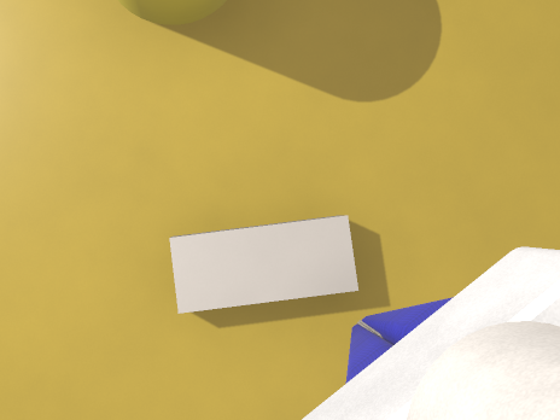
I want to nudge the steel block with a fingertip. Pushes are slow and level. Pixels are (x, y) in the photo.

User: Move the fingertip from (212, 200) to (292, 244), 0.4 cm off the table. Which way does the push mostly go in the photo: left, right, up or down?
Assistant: right

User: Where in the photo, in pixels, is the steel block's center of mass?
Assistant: (261, 262)

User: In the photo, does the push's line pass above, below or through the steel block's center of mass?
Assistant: Above it

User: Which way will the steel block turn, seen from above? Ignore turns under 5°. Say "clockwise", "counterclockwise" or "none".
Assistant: clockwise
